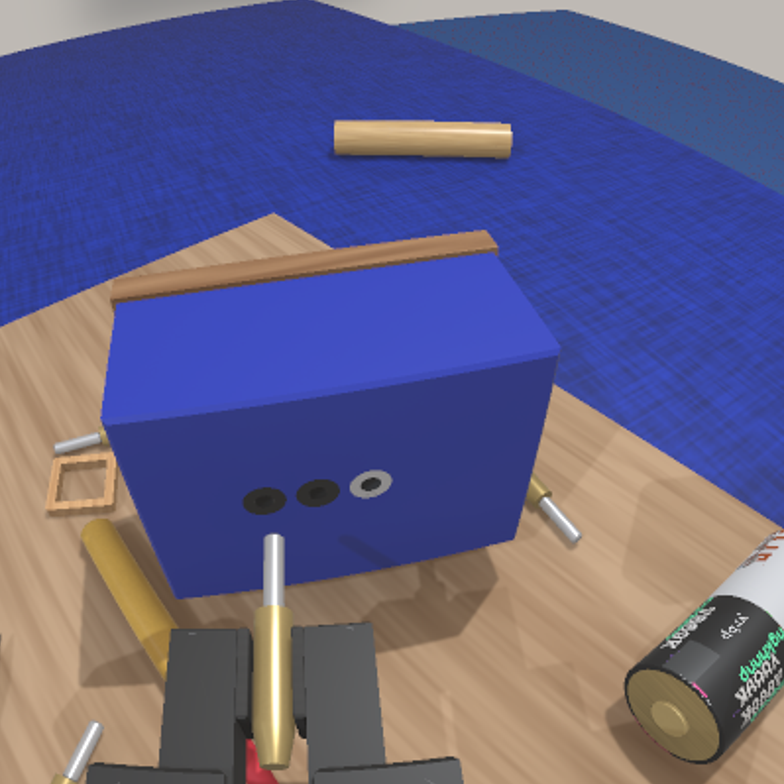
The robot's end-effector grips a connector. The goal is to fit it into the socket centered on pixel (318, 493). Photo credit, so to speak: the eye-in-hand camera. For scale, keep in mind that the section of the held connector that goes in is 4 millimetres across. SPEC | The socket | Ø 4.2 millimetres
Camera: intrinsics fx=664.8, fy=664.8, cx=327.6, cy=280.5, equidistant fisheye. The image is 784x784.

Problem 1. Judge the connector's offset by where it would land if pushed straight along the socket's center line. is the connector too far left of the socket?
yes
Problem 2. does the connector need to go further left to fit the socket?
no
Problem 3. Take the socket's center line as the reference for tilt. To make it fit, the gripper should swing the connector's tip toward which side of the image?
Left
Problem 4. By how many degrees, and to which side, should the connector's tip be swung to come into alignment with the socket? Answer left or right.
7 degrees, left
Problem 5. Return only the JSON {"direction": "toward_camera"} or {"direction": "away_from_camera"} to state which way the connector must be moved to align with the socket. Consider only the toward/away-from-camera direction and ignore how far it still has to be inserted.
{"direction": "away_from_camera"}
